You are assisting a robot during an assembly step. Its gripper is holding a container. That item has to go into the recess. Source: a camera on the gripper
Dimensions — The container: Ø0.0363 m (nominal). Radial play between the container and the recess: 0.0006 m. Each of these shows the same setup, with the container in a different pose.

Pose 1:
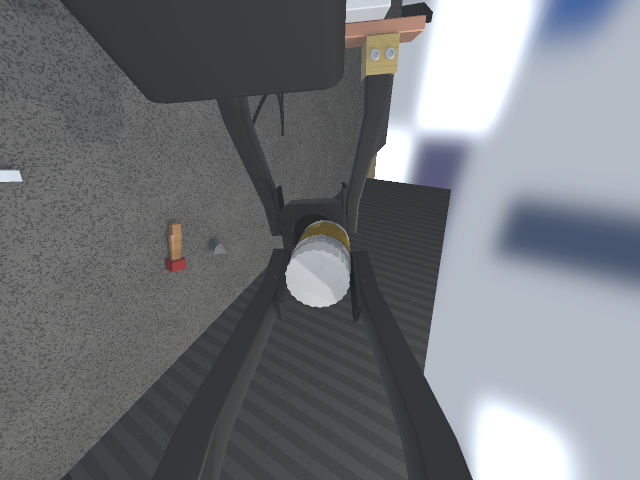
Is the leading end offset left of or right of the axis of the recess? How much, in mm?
Right, 9.0 mm
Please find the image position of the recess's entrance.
(314, 237)

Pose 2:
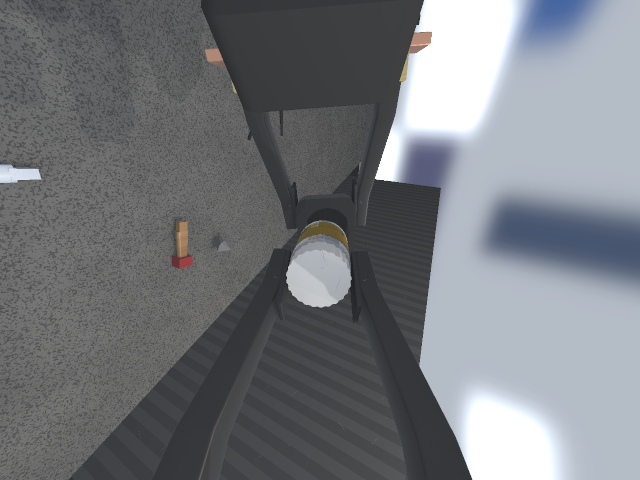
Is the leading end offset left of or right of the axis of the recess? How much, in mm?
Left, 3.6 mm
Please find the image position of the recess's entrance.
(327, 230)

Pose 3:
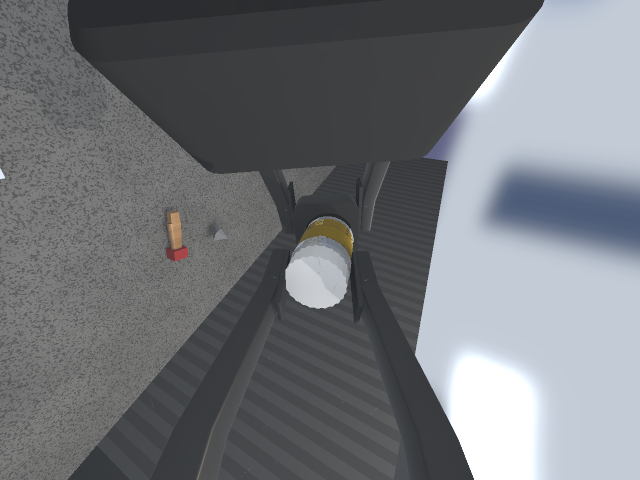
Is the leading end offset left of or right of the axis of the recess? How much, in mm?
Right, 0.6 mm
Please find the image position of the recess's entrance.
(328, 236)

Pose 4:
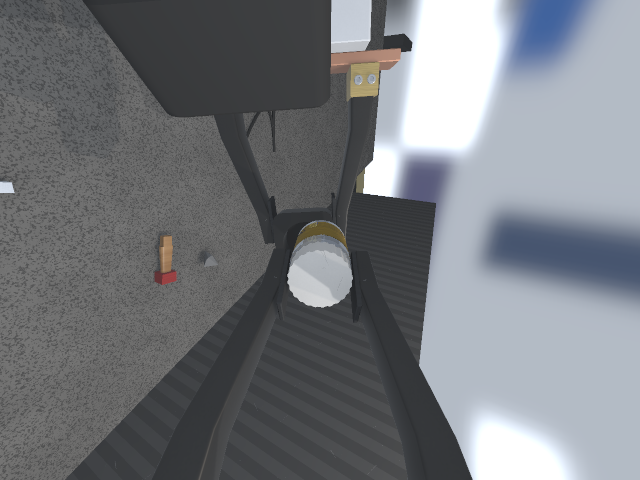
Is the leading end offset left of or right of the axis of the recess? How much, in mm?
Right, 11.7 mm
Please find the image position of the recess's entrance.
(305, 244)

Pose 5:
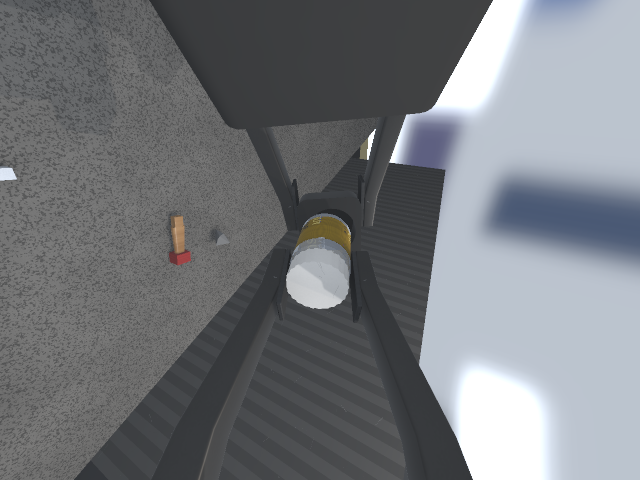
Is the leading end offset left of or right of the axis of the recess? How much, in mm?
Left, 4.3 mm
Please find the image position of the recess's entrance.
(331, 232)

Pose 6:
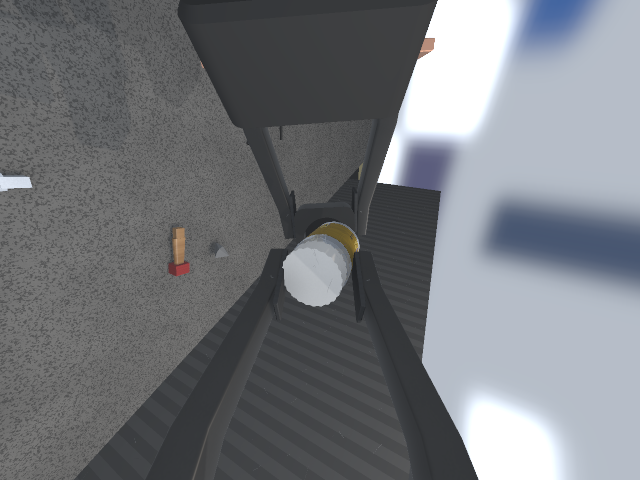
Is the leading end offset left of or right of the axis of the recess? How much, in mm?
Right, 6.6 mm
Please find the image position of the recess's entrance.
(326, 240)

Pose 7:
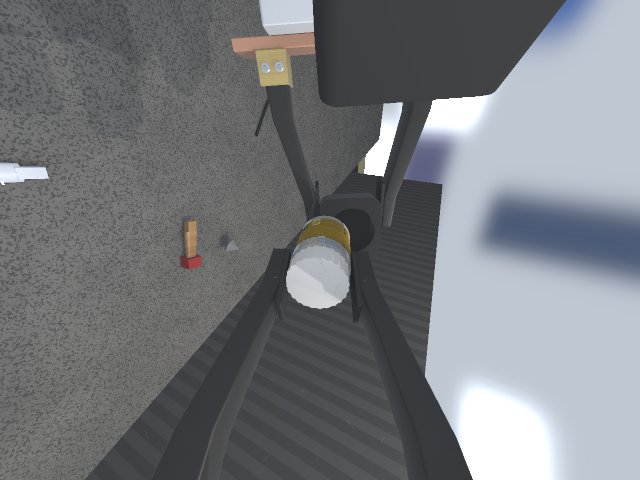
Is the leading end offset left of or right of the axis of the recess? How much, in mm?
Left, 21.0 mm
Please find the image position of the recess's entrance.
(351, 231)

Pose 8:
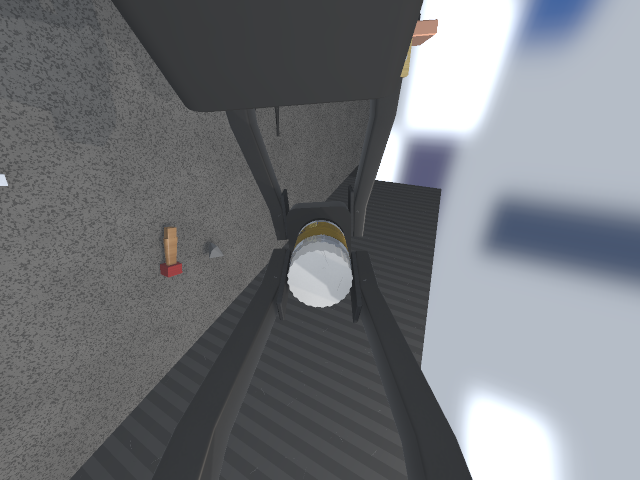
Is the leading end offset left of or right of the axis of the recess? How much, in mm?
0.0 mm
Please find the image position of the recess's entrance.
(321, 241)
